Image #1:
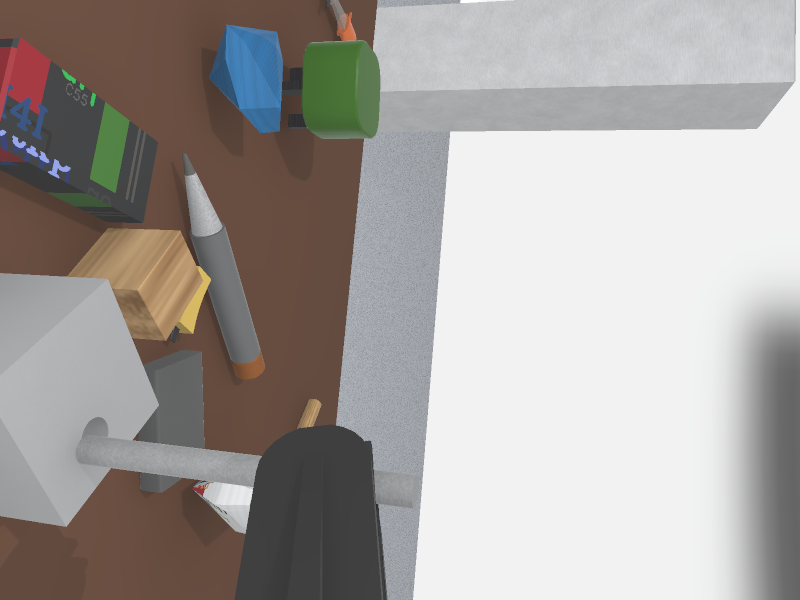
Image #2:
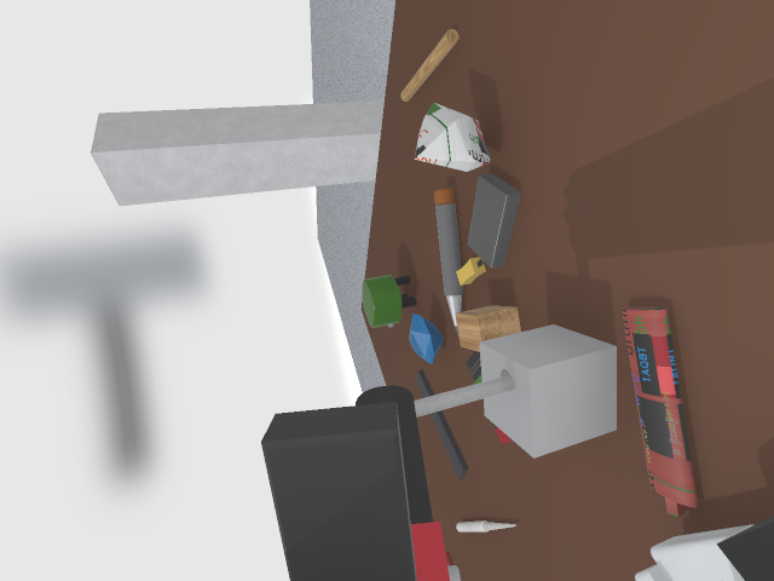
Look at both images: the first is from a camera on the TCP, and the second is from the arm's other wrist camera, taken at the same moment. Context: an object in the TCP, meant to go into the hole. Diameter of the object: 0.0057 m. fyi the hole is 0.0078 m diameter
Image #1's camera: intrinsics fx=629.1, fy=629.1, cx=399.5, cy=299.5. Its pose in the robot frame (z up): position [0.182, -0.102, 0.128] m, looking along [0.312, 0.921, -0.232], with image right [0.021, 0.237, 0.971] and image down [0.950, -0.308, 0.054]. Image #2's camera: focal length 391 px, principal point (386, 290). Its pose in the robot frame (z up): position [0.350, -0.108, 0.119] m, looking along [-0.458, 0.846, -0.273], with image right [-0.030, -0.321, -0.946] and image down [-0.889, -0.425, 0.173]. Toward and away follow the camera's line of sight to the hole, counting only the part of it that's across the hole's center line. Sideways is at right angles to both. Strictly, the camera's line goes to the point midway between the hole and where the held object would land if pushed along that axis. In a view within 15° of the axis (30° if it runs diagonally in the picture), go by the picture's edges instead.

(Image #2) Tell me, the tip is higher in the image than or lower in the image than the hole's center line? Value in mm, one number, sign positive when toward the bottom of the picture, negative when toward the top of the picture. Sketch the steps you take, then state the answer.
Tip at (511, 382), hole at (506, 379)
Gap along the axis ≈ 0.4 mm
Pushed straight in, it lands at (511, 382)
Its miss has a component of 4.6 px toward the bottom of the picture
Scale that way ≈ 2.7 px/mm
Offset = 4.6 / 2.7 = 1.7 mm
Final answer: 1.7
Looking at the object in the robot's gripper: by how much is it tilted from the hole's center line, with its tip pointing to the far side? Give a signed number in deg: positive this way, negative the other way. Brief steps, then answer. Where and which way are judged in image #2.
Tip at (511, 382)
30 mm back along its center line: (439, 402)
If it were straight, that would be at (439, 402)
The difference has a component of 0.0 px to the near side
At about 0.93 px/mm, that's 0.0 / 0.93 = 0.0 mm
Its rear end leans asin(0.0 / 30) = 0° that way
Final answer: 0
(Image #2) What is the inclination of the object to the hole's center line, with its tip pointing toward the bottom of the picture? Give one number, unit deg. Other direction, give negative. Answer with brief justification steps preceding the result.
Tip at (511, 382)
30 mm back along its center line: (439, 402)
If it were straight, that would be at (439, 402)
The difference has a component of 0.0 px toward the top of the picture
At about 2.89 px/mm, that's 0.0 / 2.89 = 0.0 mm
Its rear end leans asin(0.0 / 30) = 0° that way
Final answer: 0
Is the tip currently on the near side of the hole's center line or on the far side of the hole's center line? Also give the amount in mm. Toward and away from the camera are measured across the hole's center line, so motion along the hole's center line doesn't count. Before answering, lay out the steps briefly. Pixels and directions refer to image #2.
Image #2: tip at (511, 382), hole at (506, 379)
Image #1: tip at (86, 449), hole at (95, 436)
Let g be the gap along the axis, d the offset away from image #2's camera, and s the offset downward in image #2
s ≈ 1.7 mm
In image #2 it looks -1.2 mm out along the axis: 0.87 g + 0.49 d = -1.2
In image #1 it looks 2.7 mm across the axis (down is positive): -0.99 d - 0.17 s = 2.7
Solving: g = 0.3 mm, d = -3.0 mm
Final answer: 3.0 mm to the near side
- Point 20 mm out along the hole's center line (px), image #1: (182, 446)
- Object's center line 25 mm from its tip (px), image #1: (198, 464)
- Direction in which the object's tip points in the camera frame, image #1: [-0.97, -0.05, 0.23]
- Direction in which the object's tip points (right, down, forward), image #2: [0.95, -0.17, 0.27]
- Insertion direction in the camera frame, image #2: [0.95, -0.17, 0.27]
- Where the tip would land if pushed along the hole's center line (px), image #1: (84, 449)
